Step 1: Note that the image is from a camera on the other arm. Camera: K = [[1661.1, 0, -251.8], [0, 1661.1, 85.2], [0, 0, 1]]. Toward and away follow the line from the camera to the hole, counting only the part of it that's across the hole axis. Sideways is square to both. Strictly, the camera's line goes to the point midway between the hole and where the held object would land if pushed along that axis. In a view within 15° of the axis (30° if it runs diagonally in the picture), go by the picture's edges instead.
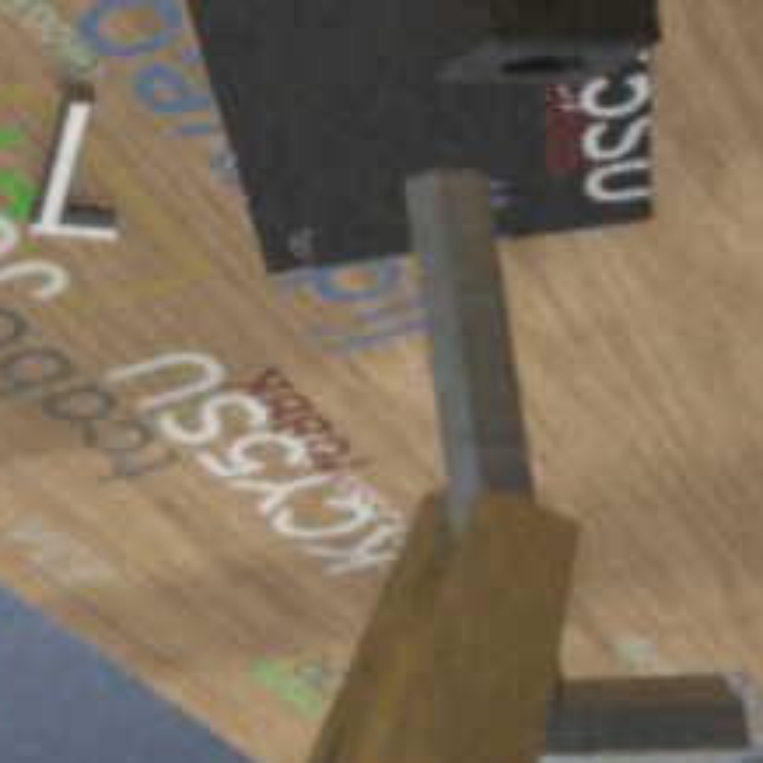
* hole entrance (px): (544, 65)
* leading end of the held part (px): (445, 174)
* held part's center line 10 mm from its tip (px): (470, 347)
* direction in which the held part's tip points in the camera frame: [-0.05, -0.97, 0.22]
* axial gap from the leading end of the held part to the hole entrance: 7 mm
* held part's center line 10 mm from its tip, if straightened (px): (461, 347)
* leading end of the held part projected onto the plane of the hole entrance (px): (435, 62)

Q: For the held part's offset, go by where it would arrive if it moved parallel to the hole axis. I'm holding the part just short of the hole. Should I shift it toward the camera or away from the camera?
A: I should shift it away from the camera.

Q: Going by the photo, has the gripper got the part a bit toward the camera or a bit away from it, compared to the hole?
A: A bit toward the camera, 3 mm.

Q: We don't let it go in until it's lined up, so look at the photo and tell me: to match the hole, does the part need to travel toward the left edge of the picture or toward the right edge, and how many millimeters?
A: Toward the right edge, 6 mm

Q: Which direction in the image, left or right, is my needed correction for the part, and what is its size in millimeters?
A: Right, 6 mm

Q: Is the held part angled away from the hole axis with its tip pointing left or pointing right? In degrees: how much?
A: 2.7° left
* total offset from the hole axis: 7 mm
